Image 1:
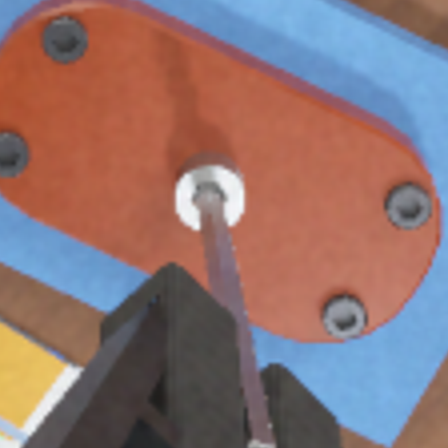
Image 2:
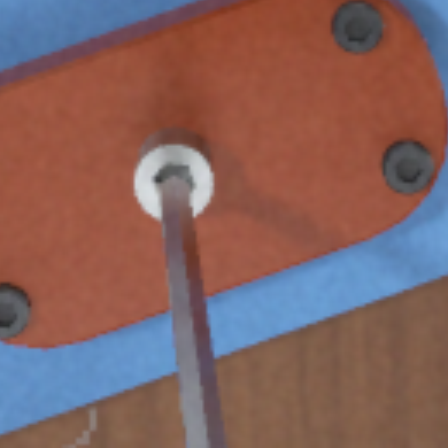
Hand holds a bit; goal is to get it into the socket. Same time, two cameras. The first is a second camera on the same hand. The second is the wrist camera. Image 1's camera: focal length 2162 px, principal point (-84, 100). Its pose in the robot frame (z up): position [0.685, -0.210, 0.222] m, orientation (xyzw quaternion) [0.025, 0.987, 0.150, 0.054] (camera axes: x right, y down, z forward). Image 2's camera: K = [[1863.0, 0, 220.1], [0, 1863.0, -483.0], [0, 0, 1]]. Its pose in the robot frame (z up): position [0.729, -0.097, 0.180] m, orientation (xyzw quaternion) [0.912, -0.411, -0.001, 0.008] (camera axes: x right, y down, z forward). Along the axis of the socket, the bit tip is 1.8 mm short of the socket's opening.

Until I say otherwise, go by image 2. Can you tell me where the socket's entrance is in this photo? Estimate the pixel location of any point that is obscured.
(173, 183)

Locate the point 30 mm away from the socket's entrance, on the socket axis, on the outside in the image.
(165, 338)

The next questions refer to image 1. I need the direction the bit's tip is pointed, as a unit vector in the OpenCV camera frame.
[0.09, -0.18, 0.98]

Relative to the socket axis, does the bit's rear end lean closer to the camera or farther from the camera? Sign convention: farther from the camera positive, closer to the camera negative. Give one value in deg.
-6.8

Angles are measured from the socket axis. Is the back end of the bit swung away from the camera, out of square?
No

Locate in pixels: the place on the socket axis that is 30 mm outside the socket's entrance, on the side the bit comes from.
(220, 317)

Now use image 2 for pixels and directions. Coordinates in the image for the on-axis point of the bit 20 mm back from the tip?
(189, 312)

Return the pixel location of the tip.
(173, 191)

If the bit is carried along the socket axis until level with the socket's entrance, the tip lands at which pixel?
(174, 183)

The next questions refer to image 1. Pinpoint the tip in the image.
(210, 204)

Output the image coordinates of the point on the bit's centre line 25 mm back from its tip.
(222, 270)

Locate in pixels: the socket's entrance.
(209, 198)

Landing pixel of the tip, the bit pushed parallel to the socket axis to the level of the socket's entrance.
(209, 198)

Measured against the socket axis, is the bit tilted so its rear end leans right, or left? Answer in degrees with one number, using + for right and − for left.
1.3
